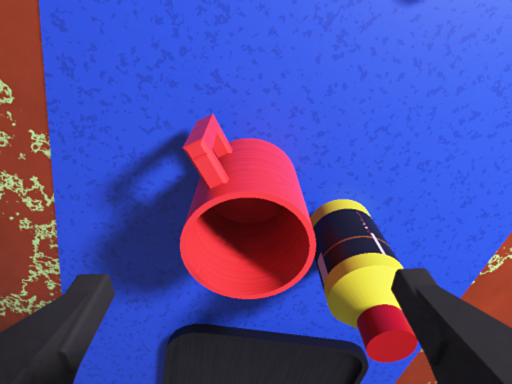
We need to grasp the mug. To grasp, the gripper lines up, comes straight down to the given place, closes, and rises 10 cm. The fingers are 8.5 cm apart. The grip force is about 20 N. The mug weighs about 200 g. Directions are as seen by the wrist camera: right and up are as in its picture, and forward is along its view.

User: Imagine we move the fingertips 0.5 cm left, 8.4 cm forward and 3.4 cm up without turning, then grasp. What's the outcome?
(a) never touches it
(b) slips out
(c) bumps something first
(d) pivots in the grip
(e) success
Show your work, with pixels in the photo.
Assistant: Open fingertips: [172, 182] and [320, 180]
Their height above the table: 6.4 cm
Way in: clear.
The fingers overlap it by 2.0 cm from their tips.
Width at the pads: 5.0 cm
Once gripped, the pads press on it head-on.
Weight: about 200 g
Center of mass: [244, 200], 2.9 cm horizontally from the middle of where it's gripped
The pads can hold that.
Answer: e
